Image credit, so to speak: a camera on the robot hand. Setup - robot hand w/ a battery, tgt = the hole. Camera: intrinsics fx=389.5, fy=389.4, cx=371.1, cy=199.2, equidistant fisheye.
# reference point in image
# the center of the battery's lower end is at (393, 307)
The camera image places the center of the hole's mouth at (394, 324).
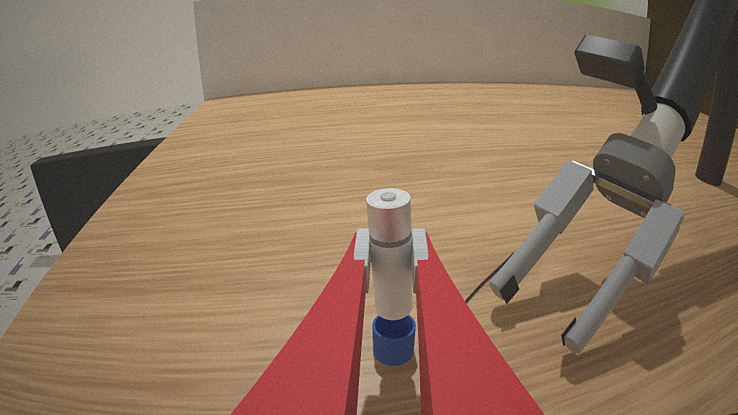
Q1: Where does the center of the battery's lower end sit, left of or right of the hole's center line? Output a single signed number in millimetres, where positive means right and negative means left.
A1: -0.4
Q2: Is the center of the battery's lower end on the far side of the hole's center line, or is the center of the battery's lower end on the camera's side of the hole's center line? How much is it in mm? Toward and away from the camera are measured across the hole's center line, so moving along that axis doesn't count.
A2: camera's side, 5.6 mm
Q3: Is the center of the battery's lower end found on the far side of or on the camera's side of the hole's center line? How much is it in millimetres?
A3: camera's side, 5.6 mm
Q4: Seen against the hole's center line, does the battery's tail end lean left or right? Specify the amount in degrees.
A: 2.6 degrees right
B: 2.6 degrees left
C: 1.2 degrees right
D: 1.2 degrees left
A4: B
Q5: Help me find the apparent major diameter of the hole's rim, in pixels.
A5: 38 px
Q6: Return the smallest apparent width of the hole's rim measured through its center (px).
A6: 27 px
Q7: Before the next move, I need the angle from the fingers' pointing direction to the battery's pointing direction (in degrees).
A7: 89.9 degrees
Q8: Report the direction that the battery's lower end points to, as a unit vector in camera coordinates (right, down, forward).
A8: [0.07, 0.89, 0.46]
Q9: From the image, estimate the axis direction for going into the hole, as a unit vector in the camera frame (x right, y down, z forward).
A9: [0.02, 0.89, 0.46]
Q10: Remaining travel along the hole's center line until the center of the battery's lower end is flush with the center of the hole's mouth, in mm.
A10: 19.6 mm
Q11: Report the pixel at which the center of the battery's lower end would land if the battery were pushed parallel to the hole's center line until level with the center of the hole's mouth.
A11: (393, 331)
